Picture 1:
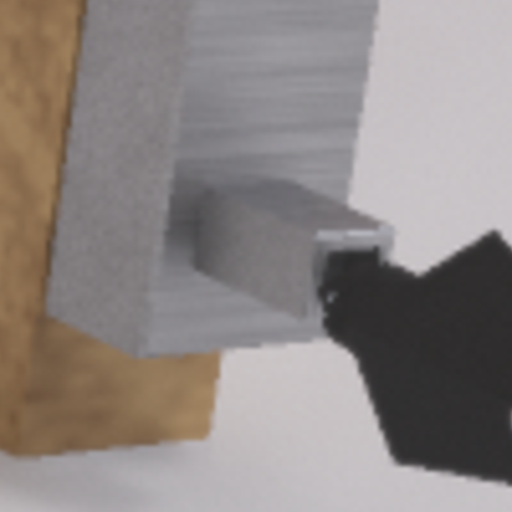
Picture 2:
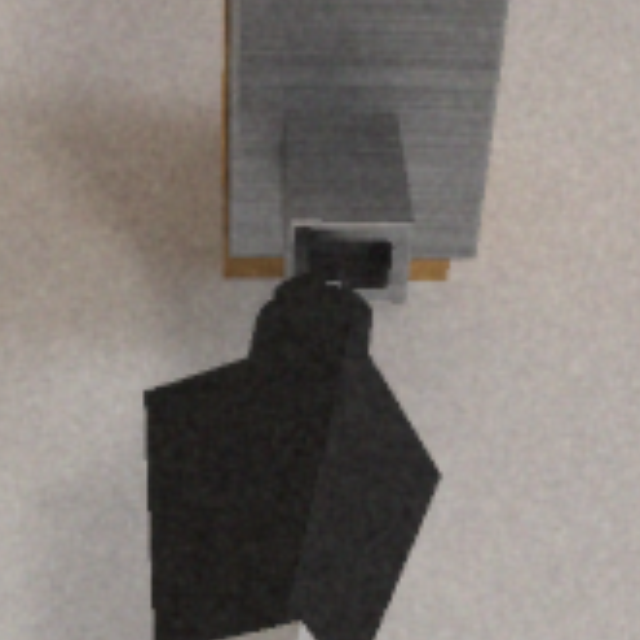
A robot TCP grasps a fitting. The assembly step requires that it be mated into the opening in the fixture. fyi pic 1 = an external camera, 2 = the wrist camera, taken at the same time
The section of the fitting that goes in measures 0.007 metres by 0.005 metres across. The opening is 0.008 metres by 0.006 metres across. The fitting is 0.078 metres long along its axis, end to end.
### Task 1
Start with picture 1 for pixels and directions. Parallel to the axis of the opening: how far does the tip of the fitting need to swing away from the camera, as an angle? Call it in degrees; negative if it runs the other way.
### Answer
-9

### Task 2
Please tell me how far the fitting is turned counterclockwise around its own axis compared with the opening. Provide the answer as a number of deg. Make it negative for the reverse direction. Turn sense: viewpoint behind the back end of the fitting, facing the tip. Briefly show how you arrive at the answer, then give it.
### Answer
Across its tip, its midline runs from (321, 304) to (364, 277)
Matched to the opening, that would run from (320, 291) to (365, 290)
So it's rolled about 30° counterclockwise
Final answer: +30

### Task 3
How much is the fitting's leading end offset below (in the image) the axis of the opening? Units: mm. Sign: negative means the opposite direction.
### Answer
+1.9

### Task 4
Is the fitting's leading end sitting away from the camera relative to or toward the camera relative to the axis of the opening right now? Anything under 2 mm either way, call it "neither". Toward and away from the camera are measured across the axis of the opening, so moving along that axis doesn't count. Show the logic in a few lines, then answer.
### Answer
Picture 1: tip at (343, 290), opening at (350, 275)
Picture 2: tip at (319, 287), opening at (349, 264)
Let g be the gap along the axis, d the offset away from picture 1's camera, and s the offset downward in picture 1
s ≈ 1.9 mm
In picture 1 it looks 0.0 mm out along the axis: 0.7 g + 0.71 d = 0.0
In picture 2 it looks -3.1 mm across the axis (right is positive): 0.86 d - 0.5 s = -3.1
Solving: g = 2.5 mm, d = -2.5 mm
Final answer: toward
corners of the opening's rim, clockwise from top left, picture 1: (326, 251), (383, 246), (374, 298), (318, 304)
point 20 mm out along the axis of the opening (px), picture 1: (471, 330)
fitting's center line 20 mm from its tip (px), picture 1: (441, 345)
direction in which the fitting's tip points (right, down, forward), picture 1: [-0.43, -0.35, 0.84]
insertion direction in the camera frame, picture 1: [-0.56, -0.35, 0.75]
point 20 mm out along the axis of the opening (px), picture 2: (363, 409)
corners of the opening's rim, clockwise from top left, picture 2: (309, 239), (393, 240), (388, 289), (306, 288)
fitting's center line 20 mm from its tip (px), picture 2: (294, 430)
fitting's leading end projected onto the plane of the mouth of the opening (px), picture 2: (318, 270)
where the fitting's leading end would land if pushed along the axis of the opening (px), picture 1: (328, 284)
